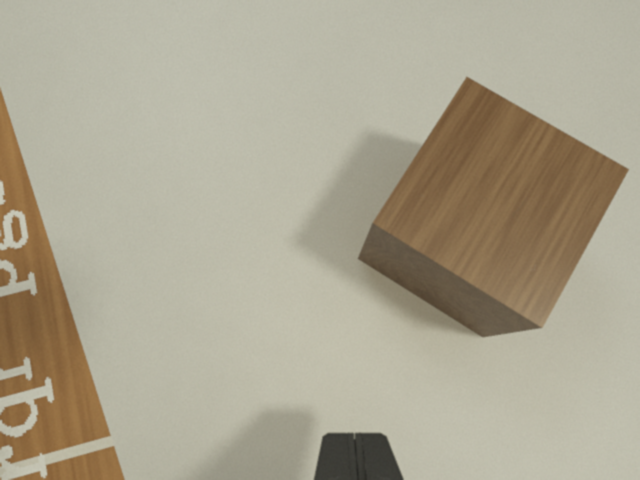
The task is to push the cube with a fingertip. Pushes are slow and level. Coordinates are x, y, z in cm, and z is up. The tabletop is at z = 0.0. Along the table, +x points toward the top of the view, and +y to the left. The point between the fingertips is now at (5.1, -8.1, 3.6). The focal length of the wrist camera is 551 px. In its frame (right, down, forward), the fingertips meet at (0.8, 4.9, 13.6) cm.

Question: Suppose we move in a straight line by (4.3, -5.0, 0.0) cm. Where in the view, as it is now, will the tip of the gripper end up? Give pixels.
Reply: (537, 265)

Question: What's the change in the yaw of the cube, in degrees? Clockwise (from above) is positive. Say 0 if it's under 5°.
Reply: -30
